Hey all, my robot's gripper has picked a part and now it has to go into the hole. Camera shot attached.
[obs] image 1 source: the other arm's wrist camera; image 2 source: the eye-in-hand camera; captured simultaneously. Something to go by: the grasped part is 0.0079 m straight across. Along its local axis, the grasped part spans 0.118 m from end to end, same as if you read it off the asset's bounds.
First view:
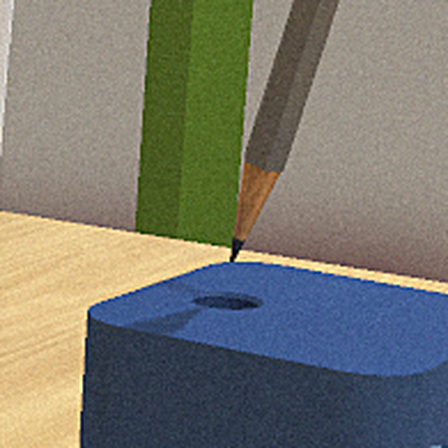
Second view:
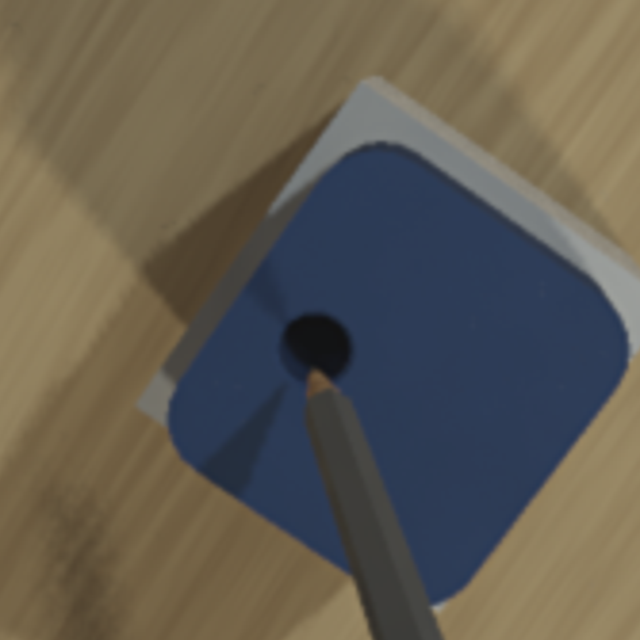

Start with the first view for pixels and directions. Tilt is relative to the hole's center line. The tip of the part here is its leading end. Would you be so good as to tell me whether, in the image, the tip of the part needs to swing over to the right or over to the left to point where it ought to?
It needs to swing 13° over to the right.
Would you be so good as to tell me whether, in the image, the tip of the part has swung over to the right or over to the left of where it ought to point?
It has swung 13° over to the left.
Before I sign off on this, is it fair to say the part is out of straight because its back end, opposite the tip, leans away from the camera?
No
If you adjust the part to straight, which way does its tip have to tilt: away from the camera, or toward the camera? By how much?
Toward the camera, 8 degrees
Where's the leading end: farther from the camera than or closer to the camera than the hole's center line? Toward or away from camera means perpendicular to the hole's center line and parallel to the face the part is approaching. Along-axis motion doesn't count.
closer
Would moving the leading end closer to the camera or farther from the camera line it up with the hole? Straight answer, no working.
farther
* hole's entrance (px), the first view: (225, 300)
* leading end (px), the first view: (231, 261)
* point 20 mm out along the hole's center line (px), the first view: (233, 188)
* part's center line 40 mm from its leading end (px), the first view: (301, 46)
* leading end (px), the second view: (312, 367)
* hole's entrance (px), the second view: (313, 349)
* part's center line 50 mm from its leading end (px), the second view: (357, 497)
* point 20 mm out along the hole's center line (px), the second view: (303, 373)
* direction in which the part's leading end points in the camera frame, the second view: [-0.21, -0.41, 0.89]
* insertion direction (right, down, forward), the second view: [-0.01, -0.25, 0.97]
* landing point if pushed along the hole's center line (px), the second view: (316, 359)
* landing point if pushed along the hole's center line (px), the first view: (228, 302)
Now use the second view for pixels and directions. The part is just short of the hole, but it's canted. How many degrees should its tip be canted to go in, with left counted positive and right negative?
-11°
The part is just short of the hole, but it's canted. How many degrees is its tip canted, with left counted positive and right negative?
+11°
